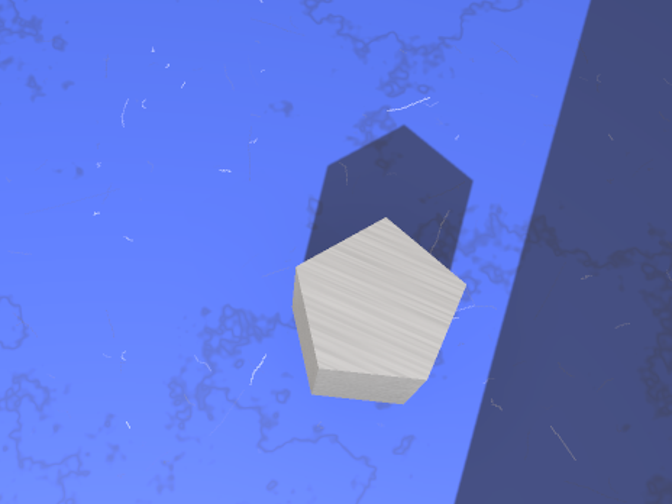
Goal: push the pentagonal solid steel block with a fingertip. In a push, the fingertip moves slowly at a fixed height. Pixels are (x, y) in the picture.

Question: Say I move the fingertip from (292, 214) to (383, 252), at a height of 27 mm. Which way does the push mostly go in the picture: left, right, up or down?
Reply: right

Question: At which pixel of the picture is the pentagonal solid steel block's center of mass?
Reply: (370, 321)

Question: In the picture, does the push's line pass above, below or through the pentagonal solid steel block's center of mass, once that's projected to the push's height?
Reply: Above it

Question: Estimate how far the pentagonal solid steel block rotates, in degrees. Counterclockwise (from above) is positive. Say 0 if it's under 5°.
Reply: -25
